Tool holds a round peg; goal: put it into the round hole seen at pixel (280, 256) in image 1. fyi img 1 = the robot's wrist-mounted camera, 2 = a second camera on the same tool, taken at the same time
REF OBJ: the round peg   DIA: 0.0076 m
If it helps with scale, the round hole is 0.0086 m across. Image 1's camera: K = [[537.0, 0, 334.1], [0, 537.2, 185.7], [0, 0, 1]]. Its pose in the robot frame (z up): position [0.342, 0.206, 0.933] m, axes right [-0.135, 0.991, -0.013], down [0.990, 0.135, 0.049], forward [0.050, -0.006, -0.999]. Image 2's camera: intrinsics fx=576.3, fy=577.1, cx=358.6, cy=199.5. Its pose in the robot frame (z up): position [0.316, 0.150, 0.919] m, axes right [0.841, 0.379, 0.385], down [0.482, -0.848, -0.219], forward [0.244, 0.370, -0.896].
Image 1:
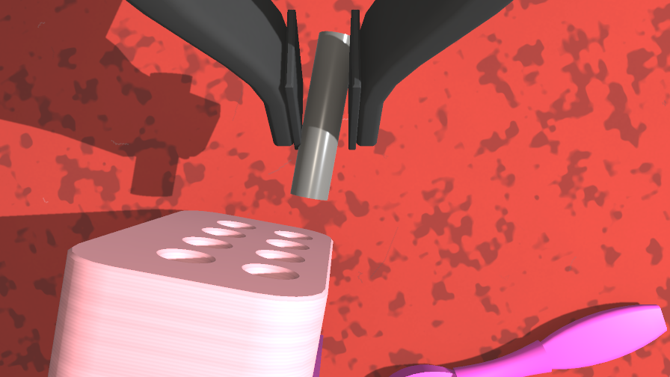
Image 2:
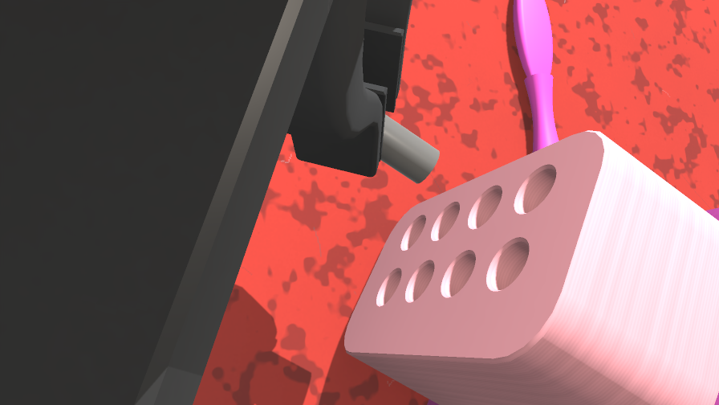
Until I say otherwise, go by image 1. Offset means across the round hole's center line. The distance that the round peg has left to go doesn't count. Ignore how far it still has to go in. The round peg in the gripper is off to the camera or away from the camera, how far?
Away from the camera, 4.7 mm.
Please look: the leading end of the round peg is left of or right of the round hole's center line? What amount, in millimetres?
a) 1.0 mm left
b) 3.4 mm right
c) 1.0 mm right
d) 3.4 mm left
b
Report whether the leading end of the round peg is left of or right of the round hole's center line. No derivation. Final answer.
right
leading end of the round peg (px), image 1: (308, 196)
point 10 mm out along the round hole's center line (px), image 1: (289, 204)
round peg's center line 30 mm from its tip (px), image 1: (336, 47)
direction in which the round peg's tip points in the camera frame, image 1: [-0.18, 0.98, 0.05]
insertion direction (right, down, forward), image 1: [-0.18, 0.98, 0.05]
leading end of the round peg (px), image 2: (427, 167)
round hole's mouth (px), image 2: (484, 207)
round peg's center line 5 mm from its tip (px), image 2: (406, 152)
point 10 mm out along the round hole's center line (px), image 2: (442, 178)
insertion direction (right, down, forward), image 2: [0.82, 0.52, 0.23]
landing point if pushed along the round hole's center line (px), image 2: (475, 199)
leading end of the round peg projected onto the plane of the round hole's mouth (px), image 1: (298, 254)
